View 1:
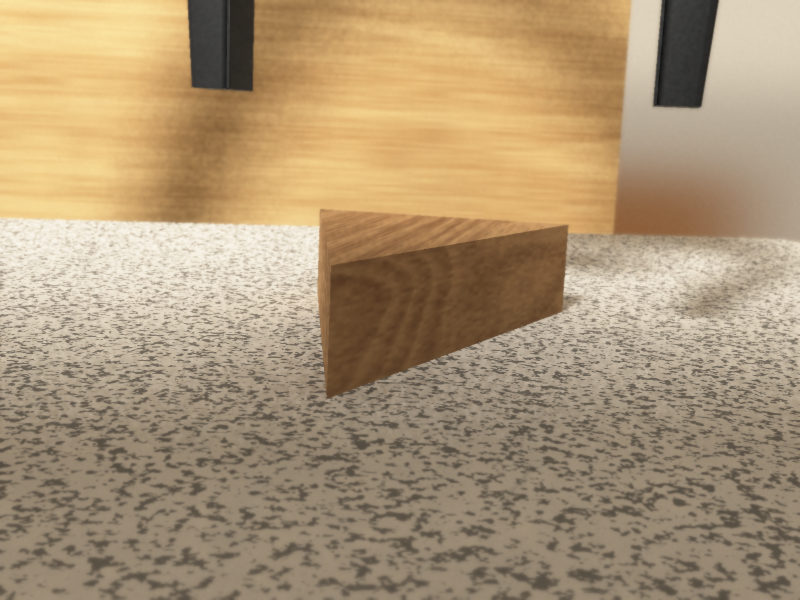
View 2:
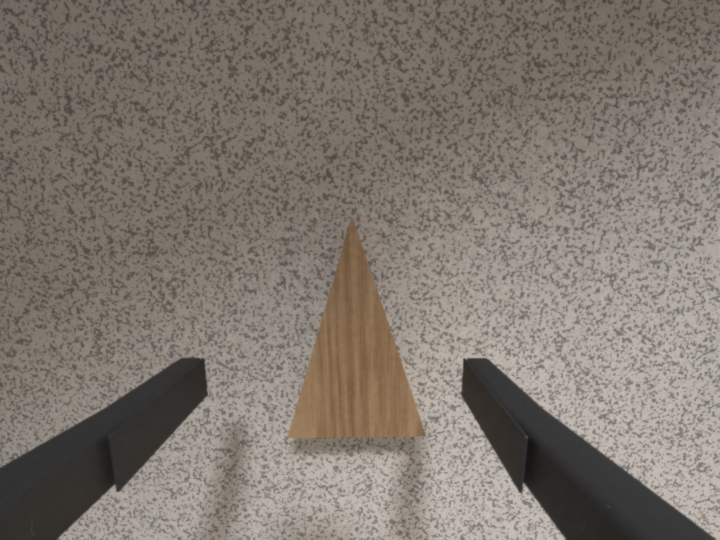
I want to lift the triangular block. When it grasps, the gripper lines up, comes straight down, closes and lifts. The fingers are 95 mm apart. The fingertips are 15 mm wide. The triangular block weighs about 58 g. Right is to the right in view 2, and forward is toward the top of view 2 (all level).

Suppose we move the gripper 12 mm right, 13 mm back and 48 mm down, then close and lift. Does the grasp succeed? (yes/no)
yes
